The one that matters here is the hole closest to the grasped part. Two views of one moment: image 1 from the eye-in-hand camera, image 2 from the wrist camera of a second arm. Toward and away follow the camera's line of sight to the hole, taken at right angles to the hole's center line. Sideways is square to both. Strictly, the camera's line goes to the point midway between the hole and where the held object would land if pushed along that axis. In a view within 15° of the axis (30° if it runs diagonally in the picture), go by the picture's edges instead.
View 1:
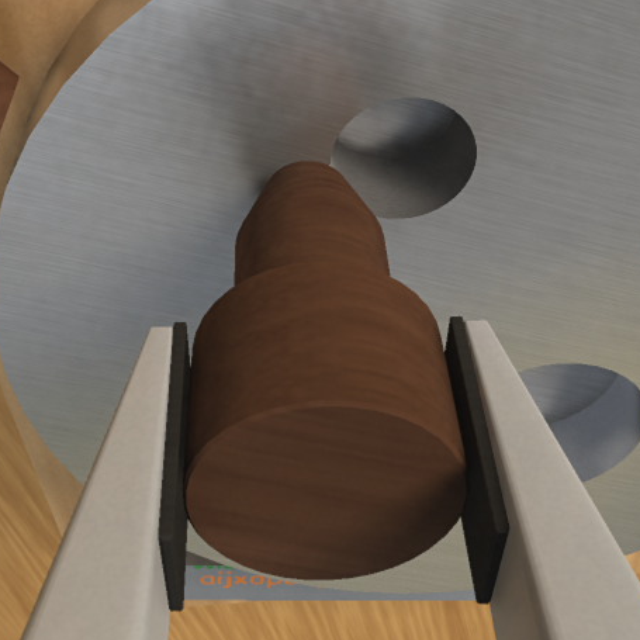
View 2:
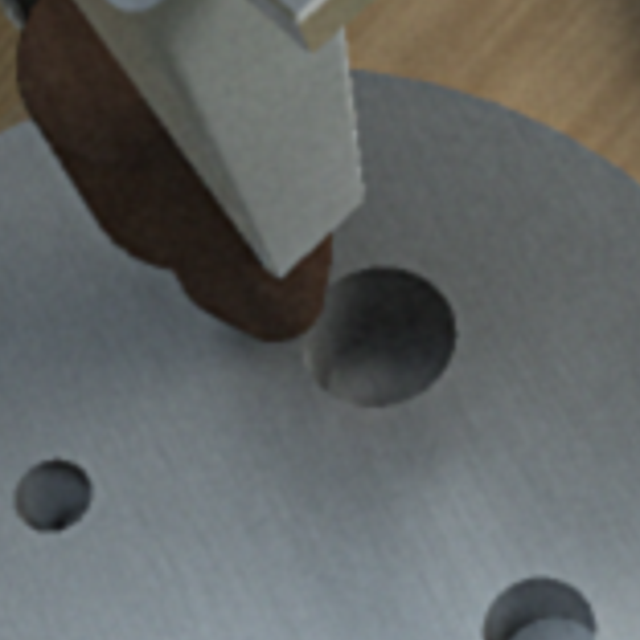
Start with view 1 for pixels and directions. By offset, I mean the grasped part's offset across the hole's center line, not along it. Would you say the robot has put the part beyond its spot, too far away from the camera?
Yes
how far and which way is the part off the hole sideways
17.7 mm left
